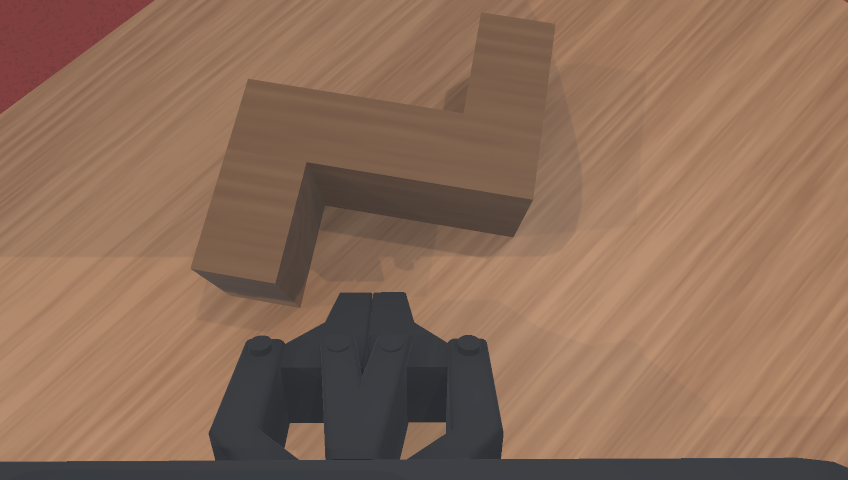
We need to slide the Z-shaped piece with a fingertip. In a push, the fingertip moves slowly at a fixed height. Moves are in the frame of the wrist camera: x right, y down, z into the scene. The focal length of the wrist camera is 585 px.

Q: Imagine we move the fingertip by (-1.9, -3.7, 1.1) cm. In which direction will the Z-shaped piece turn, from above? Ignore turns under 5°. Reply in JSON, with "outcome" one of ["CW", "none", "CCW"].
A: {"outcome": "CW"}

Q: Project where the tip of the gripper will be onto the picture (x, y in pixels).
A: (303, 165)

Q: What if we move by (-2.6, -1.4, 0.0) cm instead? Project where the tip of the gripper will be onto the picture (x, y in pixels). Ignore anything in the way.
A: (264, 258)

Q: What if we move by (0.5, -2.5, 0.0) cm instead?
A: (394, 210)

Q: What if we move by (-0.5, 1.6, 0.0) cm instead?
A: (351, 387)

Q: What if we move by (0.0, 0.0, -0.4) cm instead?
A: (372, 321)
